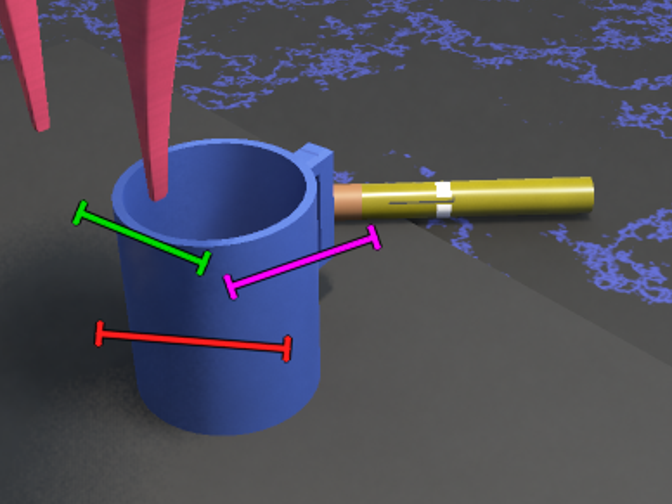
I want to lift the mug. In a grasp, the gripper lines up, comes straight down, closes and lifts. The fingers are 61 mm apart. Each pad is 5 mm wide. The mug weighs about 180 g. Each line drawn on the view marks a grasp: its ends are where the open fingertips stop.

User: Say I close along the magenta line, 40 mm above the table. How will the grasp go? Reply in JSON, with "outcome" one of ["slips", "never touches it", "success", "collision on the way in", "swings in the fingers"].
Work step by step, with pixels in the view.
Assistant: Open fingertips: [230, 286] and [374, 237]
Way in: clear.
The fingers overlap it by 42 mm from their tips.
Width at the pads: 3 mm
Once gripped, the pads press on it head-on.
Weight: about 180 g
Center of mass: [233, 289], 28 mm horizontally from the middle of where it's gripped
The pads can hold that.
Answer: {"outcome": "success"}
